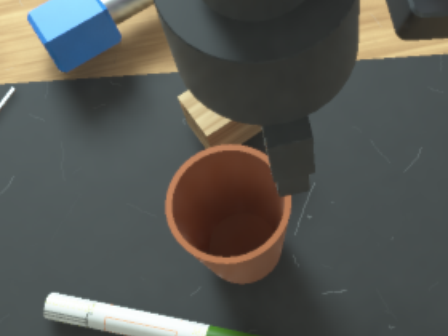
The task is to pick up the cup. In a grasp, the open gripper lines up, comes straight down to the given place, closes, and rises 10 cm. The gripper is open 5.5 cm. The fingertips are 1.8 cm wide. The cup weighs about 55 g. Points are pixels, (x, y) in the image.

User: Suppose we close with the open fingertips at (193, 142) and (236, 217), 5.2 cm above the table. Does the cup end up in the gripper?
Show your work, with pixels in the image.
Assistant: Way in: clear.
The fingers overlap it by 3.6 cm from their tips.
Width at the pads: 0.8 cm
Once gripped, the pads press on it about 10° from head-on.
Weight: about 55 g
Center of mass: (236, 226), 3.1 cm horizontally from the middle of where it's gripped
The pads can hold that.
Answer: Yes
